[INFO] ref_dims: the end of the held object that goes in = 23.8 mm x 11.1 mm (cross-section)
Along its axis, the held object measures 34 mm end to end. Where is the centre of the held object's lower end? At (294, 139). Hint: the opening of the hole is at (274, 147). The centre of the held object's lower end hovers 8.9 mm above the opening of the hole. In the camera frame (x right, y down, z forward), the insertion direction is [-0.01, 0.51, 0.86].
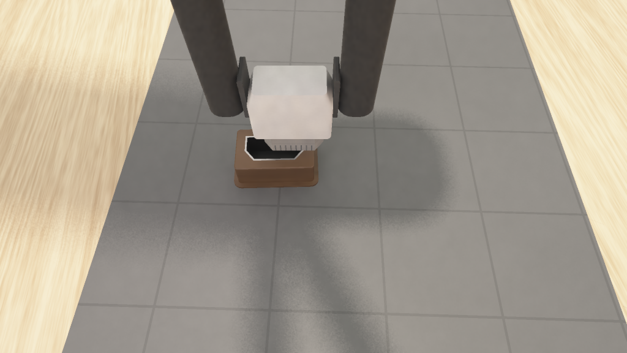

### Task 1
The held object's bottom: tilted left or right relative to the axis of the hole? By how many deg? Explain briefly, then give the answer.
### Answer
Bottom at (294, 139)
30 mm back along its center line: (290, 89)
If it were straight, that would be at (290, 87)
The difference has a component of 0.8 px left
At about 2.94 px/mm, that's 0.8 / 2.94 = 0.3 mm
Its tail end leans asin(0.3 / 30) = 1° that way, so its bottom points right
Answer: right, 1°
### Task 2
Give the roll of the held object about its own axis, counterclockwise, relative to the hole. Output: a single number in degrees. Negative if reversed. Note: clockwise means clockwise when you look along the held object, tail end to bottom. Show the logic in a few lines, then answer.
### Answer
Across its bottom, its midline runs from (264, 139) to (323, 139)
Matched to the hole, that would run from (264, 140) to (323, 138)
So it's rolled about 2° clockwise
Answer: -2
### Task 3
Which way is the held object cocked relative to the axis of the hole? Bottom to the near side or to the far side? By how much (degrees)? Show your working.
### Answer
If it were straight, the held object would be seen about 36° from end-on
It's seen about 35° from end-on
Its tail end leans 36 - 35 = 1° to the near side, so its bottom points to the far side
Answer: far side, 1°
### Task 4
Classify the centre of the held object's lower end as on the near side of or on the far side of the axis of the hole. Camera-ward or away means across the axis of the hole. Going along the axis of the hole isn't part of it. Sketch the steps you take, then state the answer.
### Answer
Bottom at (294, 139), hole at (274, 147)
Gap along the axis ≈ 8.9 mm
Pushed straight in, it lands at (294, 151)
Its miss has a component of 6.1 px to the near side
Scale that way ≈ 1.93 px/mm
Offset = 6.1 / 1.93 = 3.2 mm
Answer: near side
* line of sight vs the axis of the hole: 35°
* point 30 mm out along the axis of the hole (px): (268, 100)
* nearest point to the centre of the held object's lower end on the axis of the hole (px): (272, 135)
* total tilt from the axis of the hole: 2°
